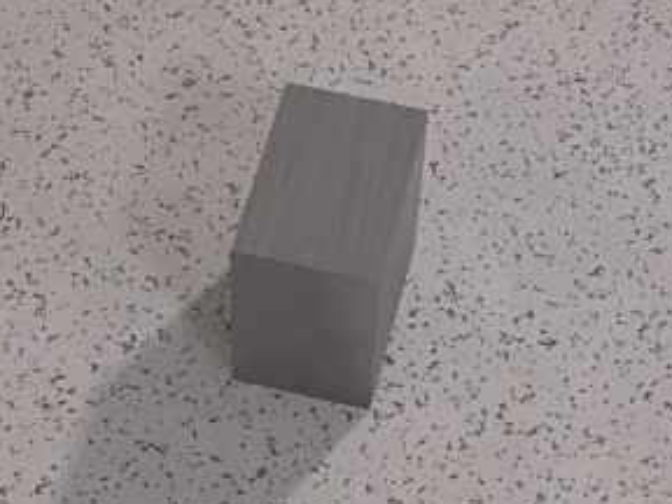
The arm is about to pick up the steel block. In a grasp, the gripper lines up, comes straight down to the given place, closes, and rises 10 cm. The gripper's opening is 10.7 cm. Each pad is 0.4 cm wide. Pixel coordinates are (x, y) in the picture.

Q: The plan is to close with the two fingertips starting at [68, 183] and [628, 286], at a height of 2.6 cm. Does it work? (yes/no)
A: yes
